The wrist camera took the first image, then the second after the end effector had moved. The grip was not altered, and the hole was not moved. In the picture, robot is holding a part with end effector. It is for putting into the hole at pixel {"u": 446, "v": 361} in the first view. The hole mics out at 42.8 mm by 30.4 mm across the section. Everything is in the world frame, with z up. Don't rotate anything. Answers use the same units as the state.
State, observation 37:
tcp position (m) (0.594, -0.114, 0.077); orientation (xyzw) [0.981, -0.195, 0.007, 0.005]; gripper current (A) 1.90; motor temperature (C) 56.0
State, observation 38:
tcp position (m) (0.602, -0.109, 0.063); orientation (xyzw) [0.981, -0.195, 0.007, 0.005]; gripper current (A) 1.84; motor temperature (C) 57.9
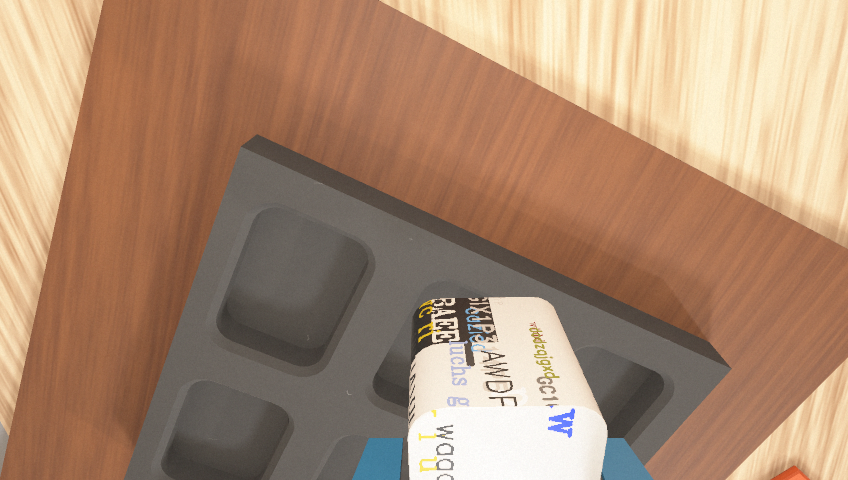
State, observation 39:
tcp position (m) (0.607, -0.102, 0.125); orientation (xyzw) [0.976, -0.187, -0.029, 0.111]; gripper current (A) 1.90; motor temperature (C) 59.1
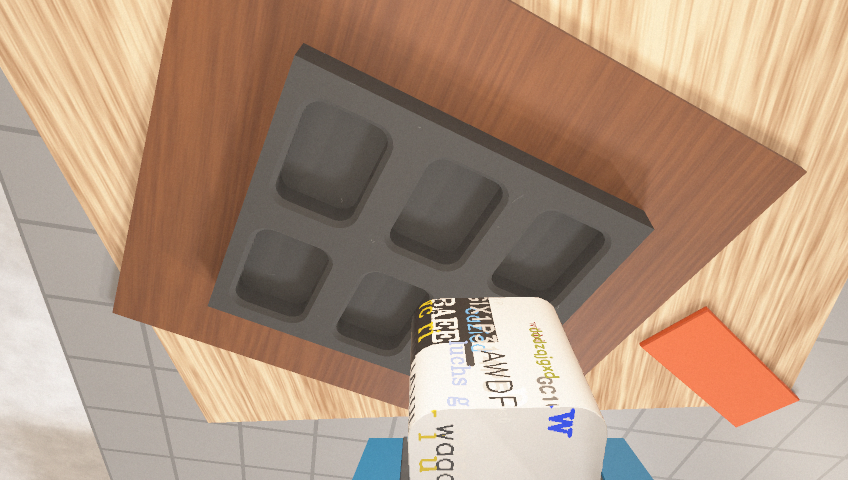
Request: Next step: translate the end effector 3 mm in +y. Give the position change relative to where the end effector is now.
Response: (0.000, 0.003, 0.000)

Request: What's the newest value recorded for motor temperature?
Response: 59.1 C
